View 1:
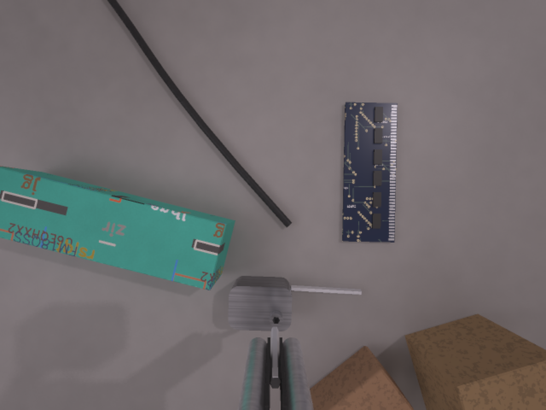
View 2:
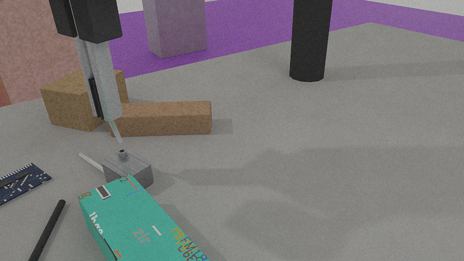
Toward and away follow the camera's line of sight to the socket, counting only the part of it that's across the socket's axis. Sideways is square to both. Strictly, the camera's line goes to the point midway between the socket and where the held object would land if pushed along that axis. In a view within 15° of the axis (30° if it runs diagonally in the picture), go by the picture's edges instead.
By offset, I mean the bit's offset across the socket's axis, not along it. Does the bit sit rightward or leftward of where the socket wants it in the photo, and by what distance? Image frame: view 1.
Leftward, 0.9 mm

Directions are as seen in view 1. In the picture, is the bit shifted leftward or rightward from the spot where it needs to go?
It's shifted leftward.

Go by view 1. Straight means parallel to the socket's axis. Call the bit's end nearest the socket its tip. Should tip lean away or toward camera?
toward

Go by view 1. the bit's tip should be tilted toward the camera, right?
yes
